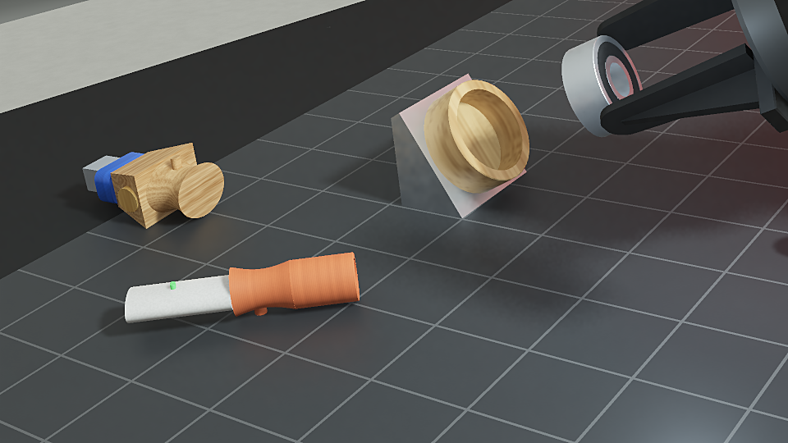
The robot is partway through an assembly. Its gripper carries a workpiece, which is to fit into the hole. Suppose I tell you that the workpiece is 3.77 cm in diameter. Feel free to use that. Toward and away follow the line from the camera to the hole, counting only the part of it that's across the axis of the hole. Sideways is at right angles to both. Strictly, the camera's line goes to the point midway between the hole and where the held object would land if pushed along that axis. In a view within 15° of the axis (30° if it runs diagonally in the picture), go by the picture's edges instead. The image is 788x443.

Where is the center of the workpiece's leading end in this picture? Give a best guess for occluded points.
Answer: [588, 92]

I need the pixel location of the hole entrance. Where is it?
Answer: [490, 129]

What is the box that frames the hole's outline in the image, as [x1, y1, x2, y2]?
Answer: [457, 89, 522, 170]

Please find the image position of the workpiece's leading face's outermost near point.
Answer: [570, 104]

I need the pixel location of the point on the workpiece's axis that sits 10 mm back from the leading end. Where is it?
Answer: [609, 83]

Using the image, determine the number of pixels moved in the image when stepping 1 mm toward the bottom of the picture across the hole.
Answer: 2.3

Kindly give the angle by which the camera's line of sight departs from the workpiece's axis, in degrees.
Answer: 64°

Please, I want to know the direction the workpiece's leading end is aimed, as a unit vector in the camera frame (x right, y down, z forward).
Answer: [-0.75, 0.29, 0.60]

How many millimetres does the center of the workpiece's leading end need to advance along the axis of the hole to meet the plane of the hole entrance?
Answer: 59.3 mm

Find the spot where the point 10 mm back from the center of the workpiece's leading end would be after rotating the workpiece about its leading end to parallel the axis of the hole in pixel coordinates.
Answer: [606, 82]

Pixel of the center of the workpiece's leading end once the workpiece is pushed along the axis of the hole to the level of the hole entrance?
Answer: [489, 146]

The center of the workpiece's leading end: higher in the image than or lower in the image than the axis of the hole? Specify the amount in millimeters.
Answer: Lower, 6.5 mm

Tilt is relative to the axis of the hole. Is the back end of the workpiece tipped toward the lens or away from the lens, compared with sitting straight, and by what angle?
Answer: Away from the lens, 10°

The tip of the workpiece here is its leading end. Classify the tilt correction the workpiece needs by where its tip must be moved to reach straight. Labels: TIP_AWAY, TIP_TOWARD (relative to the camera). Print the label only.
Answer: TIP_AWAY

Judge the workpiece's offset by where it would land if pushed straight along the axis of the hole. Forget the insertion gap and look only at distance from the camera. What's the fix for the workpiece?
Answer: Move it away from the camera.

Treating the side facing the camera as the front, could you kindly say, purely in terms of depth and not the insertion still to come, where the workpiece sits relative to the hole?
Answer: In front of it

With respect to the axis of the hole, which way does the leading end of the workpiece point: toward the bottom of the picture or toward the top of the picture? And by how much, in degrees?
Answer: Up, 6°

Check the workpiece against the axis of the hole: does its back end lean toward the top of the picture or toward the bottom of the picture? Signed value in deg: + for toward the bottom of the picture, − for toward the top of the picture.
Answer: 6
